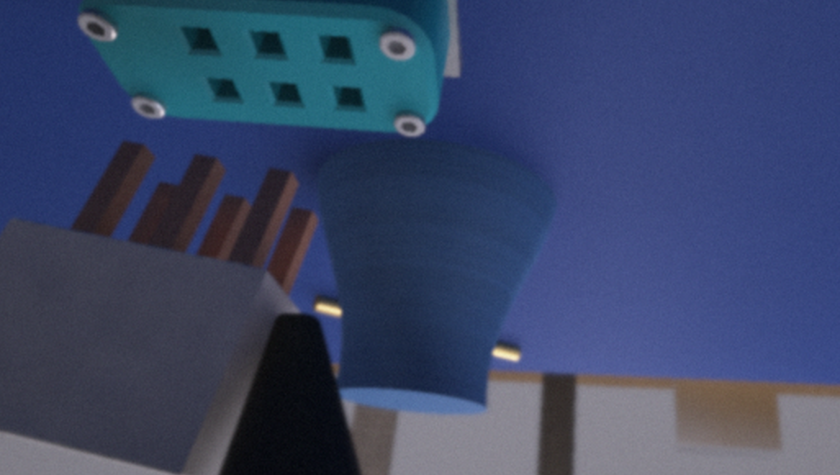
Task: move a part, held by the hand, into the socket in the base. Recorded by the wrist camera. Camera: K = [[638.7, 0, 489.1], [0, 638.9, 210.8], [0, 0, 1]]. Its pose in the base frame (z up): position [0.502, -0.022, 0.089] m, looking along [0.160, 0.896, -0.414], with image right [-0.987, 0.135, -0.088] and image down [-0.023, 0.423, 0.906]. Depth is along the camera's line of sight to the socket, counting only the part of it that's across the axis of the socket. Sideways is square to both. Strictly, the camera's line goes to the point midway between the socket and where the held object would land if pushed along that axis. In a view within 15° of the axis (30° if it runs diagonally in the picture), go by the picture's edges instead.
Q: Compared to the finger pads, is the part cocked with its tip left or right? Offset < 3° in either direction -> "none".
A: right

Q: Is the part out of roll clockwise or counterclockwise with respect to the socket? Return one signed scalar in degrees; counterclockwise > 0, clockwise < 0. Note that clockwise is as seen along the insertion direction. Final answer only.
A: 0

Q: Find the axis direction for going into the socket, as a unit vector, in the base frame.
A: [0.02, 0.16, -0.99]

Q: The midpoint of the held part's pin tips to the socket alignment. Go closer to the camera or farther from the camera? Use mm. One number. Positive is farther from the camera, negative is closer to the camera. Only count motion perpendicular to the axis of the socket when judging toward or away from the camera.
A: -2.5

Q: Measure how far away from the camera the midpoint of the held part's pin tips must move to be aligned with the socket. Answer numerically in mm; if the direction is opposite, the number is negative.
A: -2.5

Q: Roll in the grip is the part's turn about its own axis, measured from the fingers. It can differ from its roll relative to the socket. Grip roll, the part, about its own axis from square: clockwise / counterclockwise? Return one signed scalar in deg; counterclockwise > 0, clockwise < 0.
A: 1

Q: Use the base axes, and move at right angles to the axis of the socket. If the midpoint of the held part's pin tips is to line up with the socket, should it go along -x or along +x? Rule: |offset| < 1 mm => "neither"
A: -x

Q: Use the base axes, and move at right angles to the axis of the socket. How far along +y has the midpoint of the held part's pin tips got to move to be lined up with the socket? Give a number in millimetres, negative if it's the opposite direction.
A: -1.5

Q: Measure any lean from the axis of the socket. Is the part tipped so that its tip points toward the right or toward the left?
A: Its tip points toward the right.

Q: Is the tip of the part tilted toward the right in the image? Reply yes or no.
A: yes

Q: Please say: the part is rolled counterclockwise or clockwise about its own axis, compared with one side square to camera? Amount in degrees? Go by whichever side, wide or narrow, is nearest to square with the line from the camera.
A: 32° counterclockwise

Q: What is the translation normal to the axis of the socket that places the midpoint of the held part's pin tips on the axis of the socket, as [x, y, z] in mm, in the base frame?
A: [-2.2, -1.5, -0.3]

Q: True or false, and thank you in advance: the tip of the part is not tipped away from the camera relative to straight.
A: True

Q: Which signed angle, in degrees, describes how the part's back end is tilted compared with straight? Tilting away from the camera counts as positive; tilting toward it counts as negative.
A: +8°

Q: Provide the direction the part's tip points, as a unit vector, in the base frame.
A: [-0.12, 0.09, -0.99]
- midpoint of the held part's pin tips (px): (225,182)
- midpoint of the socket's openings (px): (275,71)
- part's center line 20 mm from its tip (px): (170,296)
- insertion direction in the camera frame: [0.09, -0.83, 0.56]
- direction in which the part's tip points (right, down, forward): [0.21, -0.86, 0.47]
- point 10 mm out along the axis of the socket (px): (259,112)
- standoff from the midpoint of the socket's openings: 23.9 mm
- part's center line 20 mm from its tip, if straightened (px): (181,293)
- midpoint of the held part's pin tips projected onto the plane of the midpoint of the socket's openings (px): (267,77)
